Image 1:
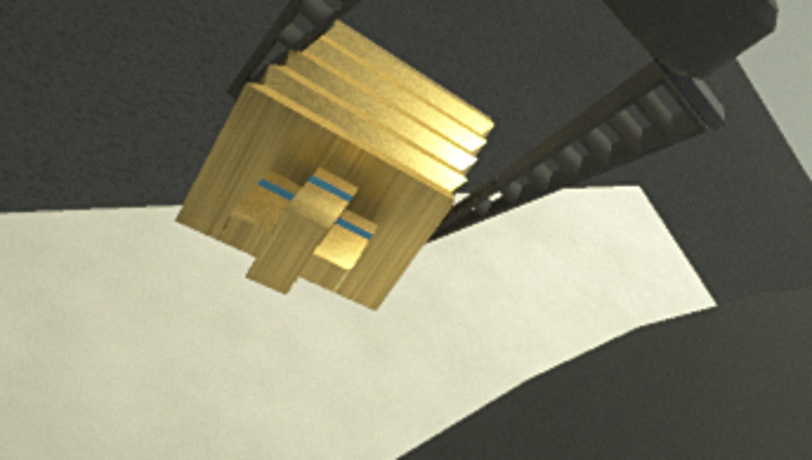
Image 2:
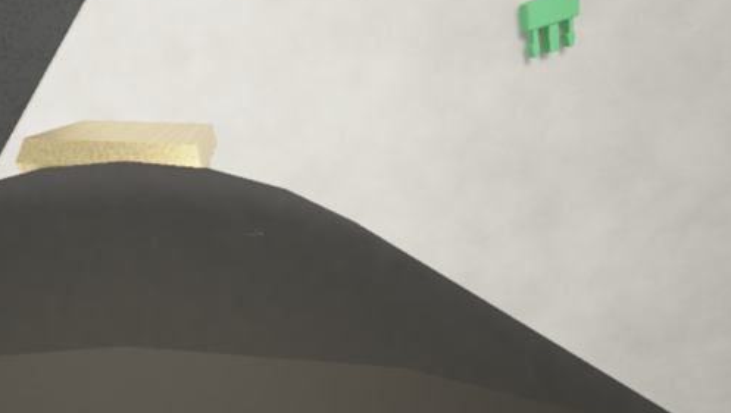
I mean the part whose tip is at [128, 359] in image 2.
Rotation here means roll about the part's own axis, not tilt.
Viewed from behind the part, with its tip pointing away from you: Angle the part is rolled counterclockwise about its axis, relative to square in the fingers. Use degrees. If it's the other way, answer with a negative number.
-15

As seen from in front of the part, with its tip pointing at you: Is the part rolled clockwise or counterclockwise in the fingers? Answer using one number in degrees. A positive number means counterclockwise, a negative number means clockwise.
15

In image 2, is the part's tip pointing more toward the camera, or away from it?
away

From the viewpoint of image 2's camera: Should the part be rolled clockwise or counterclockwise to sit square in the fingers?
counterclockwise
